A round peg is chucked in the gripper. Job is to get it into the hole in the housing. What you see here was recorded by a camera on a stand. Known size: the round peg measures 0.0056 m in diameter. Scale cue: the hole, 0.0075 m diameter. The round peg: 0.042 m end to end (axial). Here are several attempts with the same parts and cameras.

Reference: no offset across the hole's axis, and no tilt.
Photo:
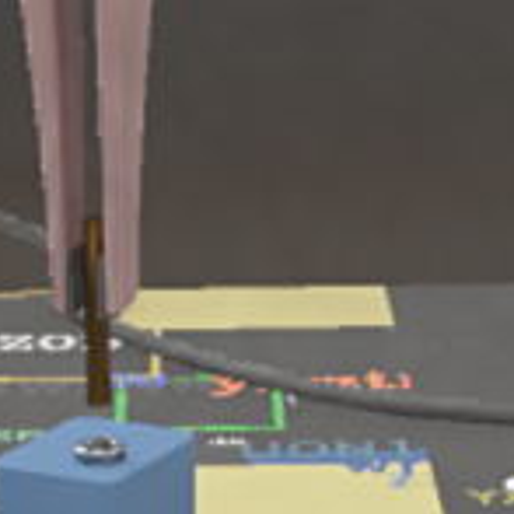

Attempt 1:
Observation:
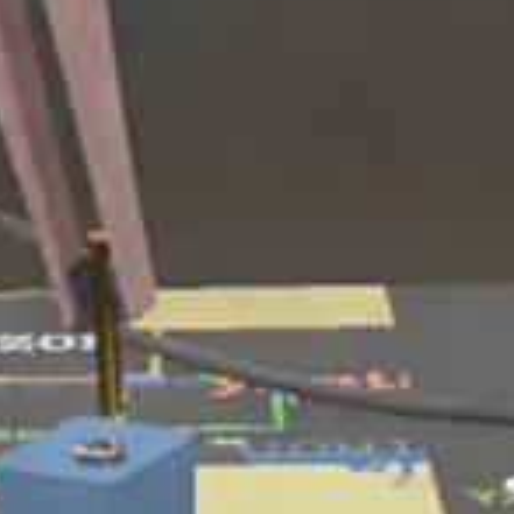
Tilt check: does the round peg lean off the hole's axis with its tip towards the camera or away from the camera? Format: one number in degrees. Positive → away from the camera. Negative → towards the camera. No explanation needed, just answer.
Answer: +7.5
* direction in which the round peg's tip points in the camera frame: [0.05, 0.92, 0.39]
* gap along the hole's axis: 7 mm

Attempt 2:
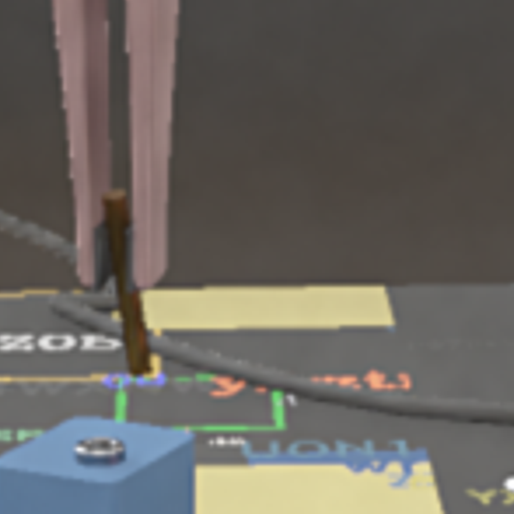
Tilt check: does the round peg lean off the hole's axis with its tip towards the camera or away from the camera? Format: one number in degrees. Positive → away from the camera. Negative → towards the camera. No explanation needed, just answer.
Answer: +5.4
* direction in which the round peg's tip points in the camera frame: [0.14, 0.92, 0.36]
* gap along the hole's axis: 15 mm

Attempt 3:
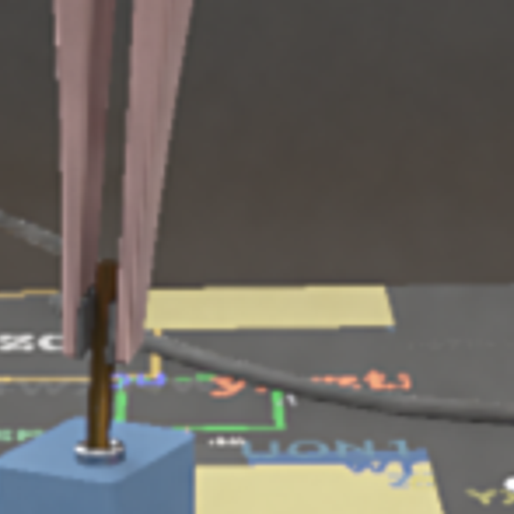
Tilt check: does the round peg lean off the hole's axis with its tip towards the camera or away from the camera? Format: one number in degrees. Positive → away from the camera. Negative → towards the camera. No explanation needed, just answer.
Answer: +2.1
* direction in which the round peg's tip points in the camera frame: [-0.06, 0.95, 0.30]
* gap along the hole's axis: 0 mm

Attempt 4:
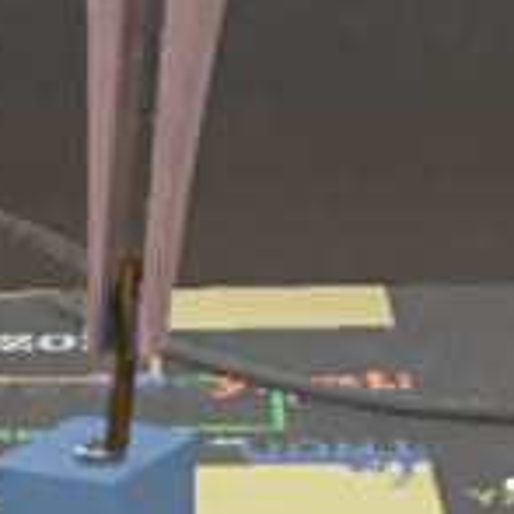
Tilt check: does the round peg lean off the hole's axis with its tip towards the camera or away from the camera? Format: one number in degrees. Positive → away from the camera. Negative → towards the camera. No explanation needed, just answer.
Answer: -0.4
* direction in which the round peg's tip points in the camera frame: [-0.08, 0.96, 0.26]
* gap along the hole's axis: 0 mm

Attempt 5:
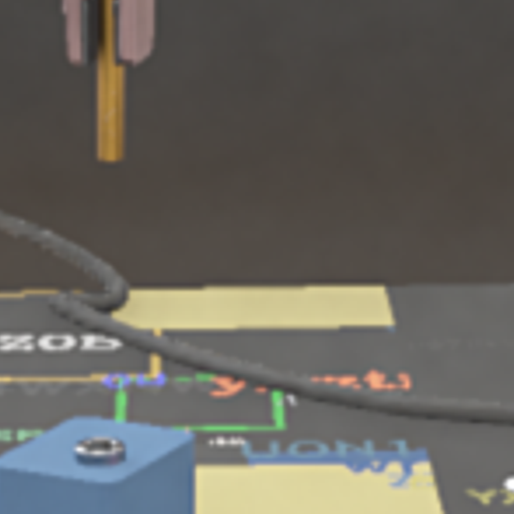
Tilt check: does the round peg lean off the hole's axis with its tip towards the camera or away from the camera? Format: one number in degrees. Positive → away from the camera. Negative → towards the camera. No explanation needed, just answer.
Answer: -2.0
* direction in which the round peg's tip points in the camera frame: [0.00, 0.97, 0.23]
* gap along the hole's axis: 64 mm

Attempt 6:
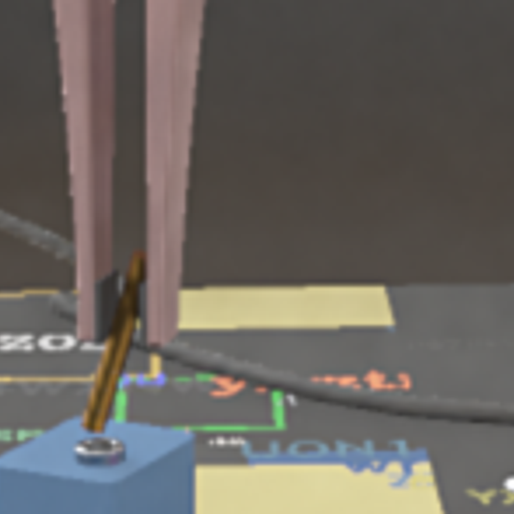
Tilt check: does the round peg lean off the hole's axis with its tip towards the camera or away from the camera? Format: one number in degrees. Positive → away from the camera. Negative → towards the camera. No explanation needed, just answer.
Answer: +6.4
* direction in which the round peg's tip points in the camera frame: [-0.28, 0.89, 0.35]
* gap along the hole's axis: 5 mm

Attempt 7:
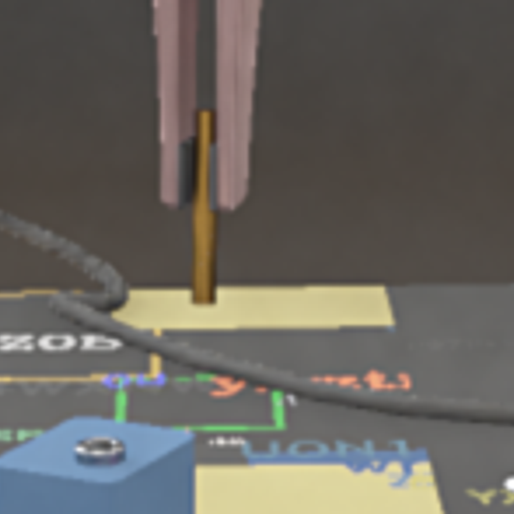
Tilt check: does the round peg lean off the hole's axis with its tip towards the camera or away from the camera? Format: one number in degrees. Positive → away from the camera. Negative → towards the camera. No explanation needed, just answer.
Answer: -3.0
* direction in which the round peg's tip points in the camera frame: [-0.01, 0.98, 0.22]
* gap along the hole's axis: 35 mm
